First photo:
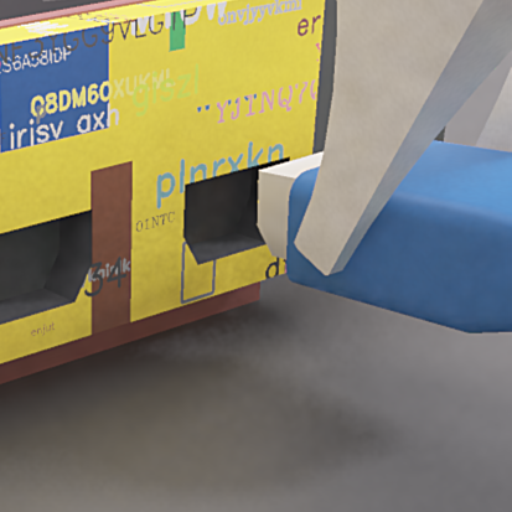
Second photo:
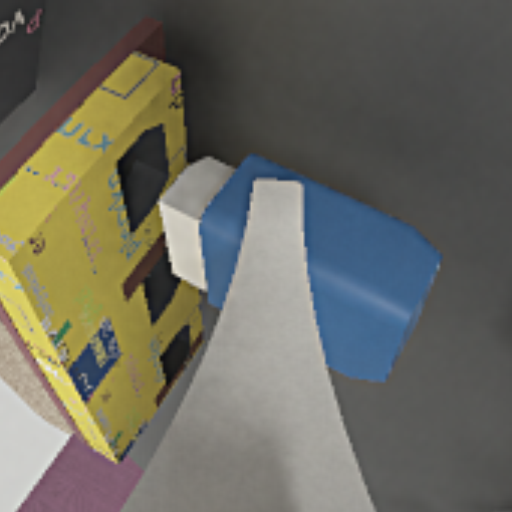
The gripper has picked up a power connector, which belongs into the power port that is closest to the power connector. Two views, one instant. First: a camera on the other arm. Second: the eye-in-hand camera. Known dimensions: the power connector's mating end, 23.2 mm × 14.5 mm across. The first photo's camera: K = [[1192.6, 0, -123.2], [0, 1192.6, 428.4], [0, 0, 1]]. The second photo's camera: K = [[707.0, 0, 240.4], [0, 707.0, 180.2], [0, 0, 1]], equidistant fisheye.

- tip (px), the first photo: (308, 199)
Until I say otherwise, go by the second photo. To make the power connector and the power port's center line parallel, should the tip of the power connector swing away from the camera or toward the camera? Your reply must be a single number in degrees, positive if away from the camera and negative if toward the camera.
-2
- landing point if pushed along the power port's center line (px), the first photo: (250, 183)
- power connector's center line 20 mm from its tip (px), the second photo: (283, 259)
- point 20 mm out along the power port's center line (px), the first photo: (328, 240)
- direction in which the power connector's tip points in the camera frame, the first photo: [-0.51, -0.32, 0.80]
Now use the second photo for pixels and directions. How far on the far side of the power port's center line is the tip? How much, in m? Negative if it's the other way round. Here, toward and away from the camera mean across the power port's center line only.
-0.005
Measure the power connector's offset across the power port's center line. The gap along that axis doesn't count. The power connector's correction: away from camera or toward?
Away from the camera.
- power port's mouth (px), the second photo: (145, 175)
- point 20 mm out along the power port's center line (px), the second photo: (234, 218)
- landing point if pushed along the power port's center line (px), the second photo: (131, 182)
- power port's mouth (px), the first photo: (236, 212)
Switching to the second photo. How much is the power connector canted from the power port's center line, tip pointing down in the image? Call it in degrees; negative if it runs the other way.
-1
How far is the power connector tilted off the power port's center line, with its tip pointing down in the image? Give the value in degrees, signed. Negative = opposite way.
-1
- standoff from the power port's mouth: 0.013 m
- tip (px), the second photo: (188, 211)
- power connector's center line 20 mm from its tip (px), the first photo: (416, 223)
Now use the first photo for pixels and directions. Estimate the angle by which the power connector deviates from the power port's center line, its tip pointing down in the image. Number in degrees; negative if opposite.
2
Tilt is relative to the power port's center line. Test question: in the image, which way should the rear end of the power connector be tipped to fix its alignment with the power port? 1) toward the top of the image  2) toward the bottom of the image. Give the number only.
2
